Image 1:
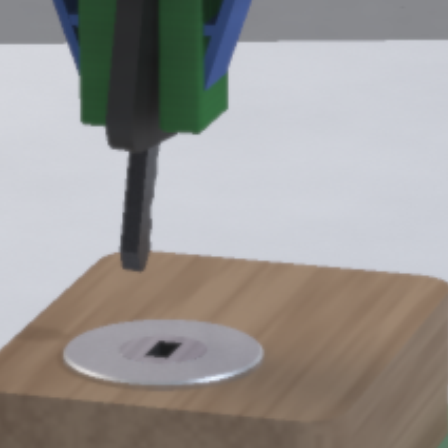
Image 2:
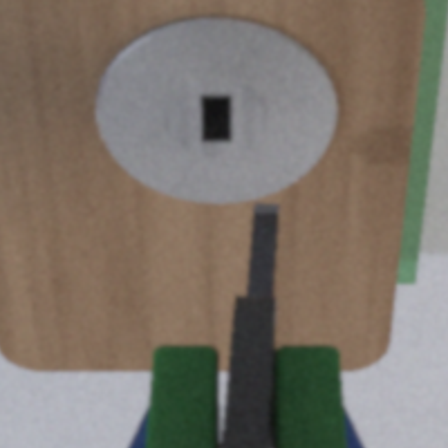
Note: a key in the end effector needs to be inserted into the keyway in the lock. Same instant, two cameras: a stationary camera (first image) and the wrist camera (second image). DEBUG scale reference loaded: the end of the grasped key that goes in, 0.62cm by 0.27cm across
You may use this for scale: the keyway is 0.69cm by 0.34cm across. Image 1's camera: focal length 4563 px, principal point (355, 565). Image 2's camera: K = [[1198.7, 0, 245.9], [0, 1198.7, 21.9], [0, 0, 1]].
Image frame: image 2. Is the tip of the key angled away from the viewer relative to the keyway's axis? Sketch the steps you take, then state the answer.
Tip at (267, 208)
20 mm back along its center line: (255, 370)
If it were straight, that would be at (270, 356)
The difference has a component of 16.0 px away from the viewer
At about 6.64 px/mm, that's 16.0 / 6.64 = 2.4 mm
Its tail end leans asin(2.4 / 20) = 7° that way, so its tip points toward the viewer
=> no
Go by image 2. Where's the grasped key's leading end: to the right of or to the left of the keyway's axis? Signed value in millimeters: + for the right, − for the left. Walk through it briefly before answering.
Tip at (267, 208), keyway at (216, 118)
Gap along the axis ≈ 9.7 mm
Pushed straight in, it lands at (265, 149)
Its miss has a component of 49.6 px to the right
Scale that way ≈ 8.68 px/mm
Offset = 49.6 / 8.68 = 5.7 mm
=> 5.7
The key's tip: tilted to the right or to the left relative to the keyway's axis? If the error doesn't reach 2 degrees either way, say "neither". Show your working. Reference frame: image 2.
Tip at (267, 208)
20 mm back along its center line: (255, 370)
If it were straight, that would be at (270, 356)
The difference has a component of 14.2 px to the left
At about 10.31 px/mm, that's 14.2 / 10.31 = 1.4 mm
Its tail end leans asin(1.4 / 20) = 4° that way, so its tip points to the right
=> right
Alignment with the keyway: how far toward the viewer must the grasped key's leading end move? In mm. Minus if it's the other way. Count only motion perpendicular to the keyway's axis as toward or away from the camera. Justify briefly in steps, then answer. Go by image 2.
Image 2: tip at (267, 208), keyway at (216, 118)
Image 1: tip at (133, 269), keyway at (163, 349)
Let g be the gap along the axis, d the offset away from image 2's camera, and s the offset to the right in image 2
s ≈ 5.7 mm
In image 2 it looks 9.7 mm out along the axis: 0.65 g + 0.76 d - 0.02 s = 9.7
In image 1 it looks 11.2 mm out along the axis: 0.95 g + 0.3 d + 0.1 s = 11.2
Solving: g = 9.7 mm, d = 4.6 mm
=> 4.6
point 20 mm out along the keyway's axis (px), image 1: (161, 211)
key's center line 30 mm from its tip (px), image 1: (153, 56)
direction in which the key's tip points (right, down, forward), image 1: [-0.11, 0.96, 0.27]
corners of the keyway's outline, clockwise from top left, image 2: (200, 95), (231, 95), (231, 141), (202, 141)
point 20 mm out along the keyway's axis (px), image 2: (212, 248)
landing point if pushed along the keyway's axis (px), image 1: (134, 335)
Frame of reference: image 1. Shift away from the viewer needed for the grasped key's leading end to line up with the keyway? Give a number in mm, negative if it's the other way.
-6.2
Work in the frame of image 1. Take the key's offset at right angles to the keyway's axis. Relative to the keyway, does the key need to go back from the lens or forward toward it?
Forward toward the lens, 6.2 mm.
